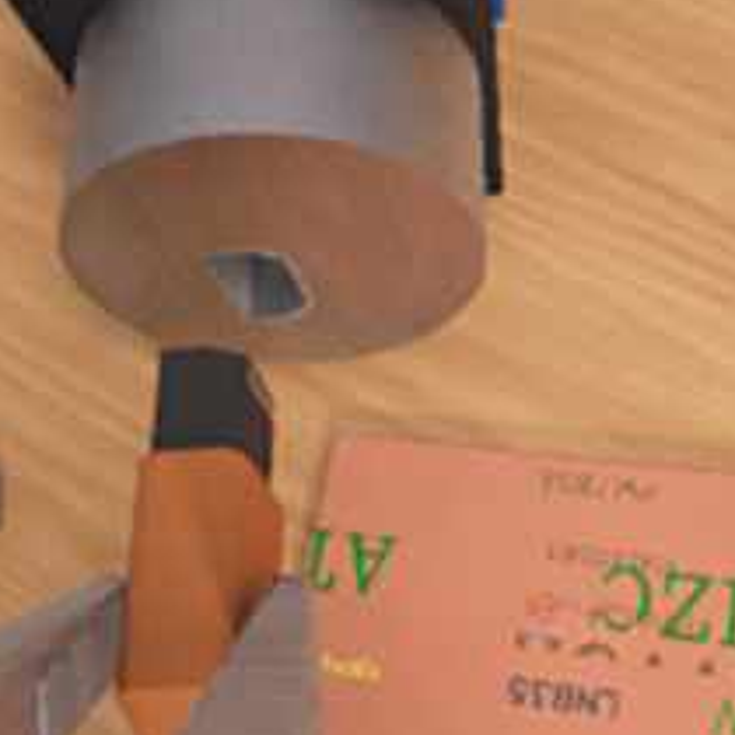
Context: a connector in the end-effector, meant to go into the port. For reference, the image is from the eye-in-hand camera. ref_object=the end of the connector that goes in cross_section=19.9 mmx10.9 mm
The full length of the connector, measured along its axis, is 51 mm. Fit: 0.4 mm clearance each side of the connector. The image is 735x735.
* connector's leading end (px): (224, 381)
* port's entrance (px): (262, 286)
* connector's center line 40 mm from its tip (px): (202, 668)
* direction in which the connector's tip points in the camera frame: [0.00, -0.92, 0.40]
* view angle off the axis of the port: 60 degrees
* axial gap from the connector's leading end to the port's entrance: 27.3 mm
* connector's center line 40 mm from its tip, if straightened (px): (208, 671)
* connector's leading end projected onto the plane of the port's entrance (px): (233, 213)
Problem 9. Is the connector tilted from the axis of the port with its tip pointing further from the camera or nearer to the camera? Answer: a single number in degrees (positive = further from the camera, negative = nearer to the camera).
2
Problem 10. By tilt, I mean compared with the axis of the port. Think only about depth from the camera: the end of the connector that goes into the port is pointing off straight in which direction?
Away from the camera
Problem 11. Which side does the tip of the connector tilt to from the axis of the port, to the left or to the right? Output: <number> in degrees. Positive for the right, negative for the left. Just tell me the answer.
1
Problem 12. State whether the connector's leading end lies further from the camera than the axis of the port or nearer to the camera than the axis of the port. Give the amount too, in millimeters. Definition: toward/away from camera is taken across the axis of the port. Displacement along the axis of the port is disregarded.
nearer, 20.2 mm
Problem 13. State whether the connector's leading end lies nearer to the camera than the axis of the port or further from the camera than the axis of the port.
nearer
